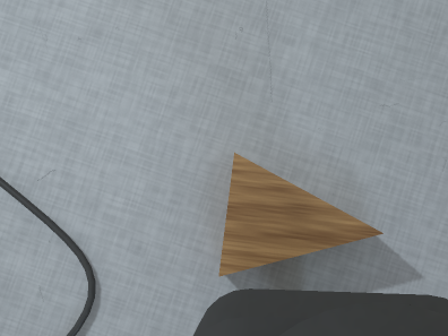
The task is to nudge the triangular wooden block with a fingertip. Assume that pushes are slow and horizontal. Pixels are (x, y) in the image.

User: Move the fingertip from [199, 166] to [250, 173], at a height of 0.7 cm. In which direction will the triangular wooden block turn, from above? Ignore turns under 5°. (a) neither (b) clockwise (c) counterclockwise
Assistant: b
